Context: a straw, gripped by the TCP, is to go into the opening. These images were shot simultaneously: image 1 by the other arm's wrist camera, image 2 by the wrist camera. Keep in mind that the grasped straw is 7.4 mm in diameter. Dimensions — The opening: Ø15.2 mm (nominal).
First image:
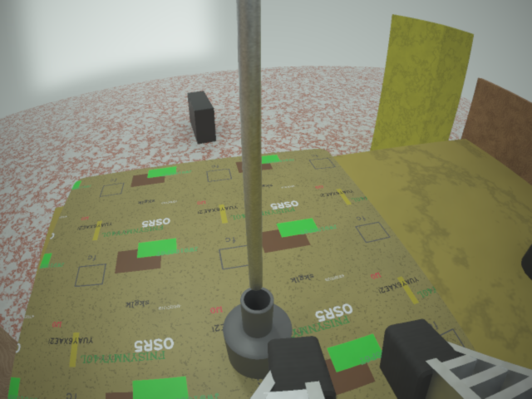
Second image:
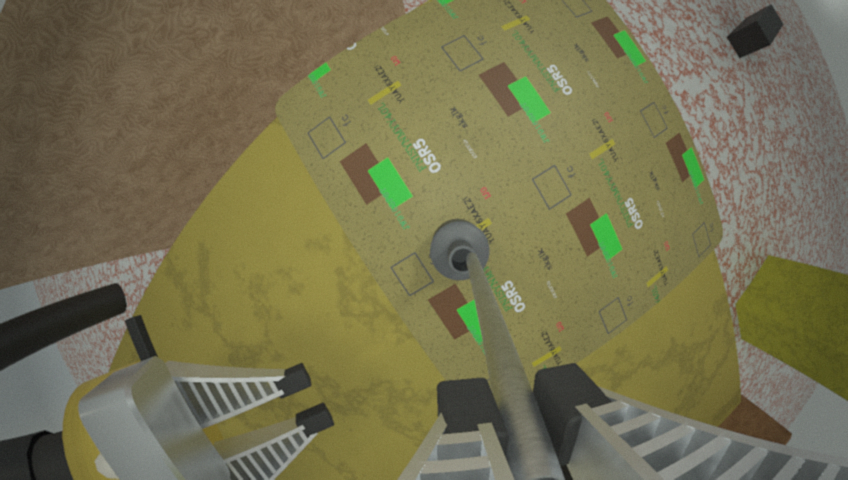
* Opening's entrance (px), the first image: (257, 299)
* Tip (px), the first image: (256, 285)
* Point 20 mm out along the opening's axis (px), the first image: (256, 277)
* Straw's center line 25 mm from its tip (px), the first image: (255, 257)
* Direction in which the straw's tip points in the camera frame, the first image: [0.00, 0.78, 0.63]
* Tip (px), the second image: (471, 258)
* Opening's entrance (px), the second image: (463, 260)
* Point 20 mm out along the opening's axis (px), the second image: (465, 266)
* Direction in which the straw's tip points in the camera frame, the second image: [0.10, -0.12, 0.99]
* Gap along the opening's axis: 6 mm
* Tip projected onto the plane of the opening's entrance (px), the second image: (470, 256)
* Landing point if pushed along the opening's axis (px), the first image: (256, 291)
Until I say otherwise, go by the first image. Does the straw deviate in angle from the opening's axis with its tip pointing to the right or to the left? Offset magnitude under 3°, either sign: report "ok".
ok
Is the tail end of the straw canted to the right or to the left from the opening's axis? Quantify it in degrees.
Left, 1°
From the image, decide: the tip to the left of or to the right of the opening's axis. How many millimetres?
0 mm
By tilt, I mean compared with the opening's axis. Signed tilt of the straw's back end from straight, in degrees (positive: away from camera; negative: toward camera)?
-2°
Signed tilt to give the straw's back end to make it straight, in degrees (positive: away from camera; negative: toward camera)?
+2°
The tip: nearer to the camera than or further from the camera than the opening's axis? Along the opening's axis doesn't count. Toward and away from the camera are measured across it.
Further
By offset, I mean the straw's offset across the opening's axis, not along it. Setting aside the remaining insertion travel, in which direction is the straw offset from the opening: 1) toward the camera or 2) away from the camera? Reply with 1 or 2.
2
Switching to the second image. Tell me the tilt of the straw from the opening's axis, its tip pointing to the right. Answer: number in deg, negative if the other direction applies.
2
